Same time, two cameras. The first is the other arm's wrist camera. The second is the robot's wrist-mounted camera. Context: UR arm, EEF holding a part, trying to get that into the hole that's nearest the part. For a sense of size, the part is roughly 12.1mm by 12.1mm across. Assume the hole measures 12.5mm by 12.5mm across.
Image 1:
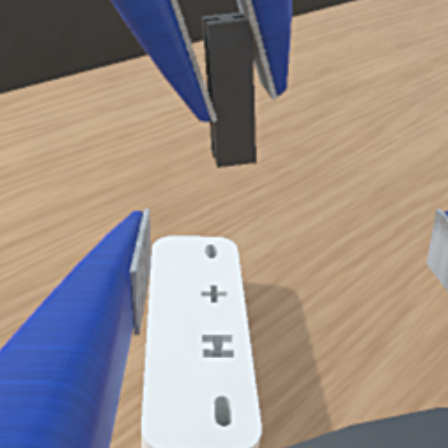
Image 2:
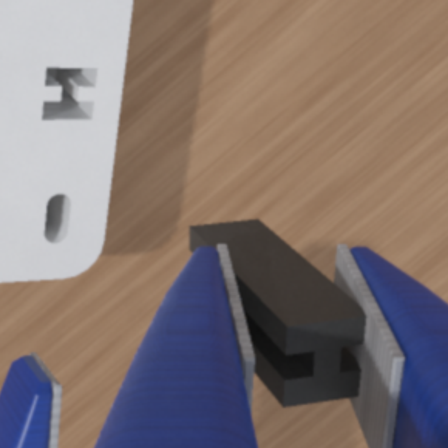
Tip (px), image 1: [233, 158]
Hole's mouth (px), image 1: [218, 346]
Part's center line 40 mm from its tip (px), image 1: [226, 24]
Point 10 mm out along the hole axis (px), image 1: [219, 327]
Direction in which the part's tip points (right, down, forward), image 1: [0.07, 0.86, 0.50]
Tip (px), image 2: [223, 256]
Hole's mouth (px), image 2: [69, 94]
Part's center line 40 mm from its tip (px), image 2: [322, 357]
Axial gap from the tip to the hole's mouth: 84.0 mm
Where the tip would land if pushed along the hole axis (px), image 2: [69, 98]
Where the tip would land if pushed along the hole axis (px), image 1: [218, 348]
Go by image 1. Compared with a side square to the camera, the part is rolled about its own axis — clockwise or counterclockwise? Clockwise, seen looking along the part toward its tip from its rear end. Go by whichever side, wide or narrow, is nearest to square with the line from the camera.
Counterclockwise
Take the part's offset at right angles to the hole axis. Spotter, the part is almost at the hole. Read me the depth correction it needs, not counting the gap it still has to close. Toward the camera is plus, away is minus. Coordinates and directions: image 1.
-1.1 mm
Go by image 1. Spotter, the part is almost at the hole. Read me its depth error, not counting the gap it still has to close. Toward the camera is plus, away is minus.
+1.1 mm
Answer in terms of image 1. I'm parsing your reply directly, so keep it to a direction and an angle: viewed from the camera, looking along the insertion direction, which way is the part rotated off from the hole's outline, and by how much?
counterclockwise 6°
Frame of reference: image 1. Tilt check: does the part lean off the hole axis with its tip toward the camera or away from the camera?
Toward
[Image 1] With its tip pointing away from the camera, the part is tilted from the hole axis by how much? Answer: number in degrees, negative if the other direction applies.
-5
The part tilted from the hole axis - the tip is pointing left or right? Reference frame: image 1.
Right
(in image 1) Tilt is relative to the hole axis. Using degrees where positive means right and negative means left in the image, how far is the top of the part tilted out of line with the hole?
-7°
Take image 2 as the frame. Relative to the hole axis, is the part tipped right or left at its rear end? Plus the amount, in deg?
Left, 6°
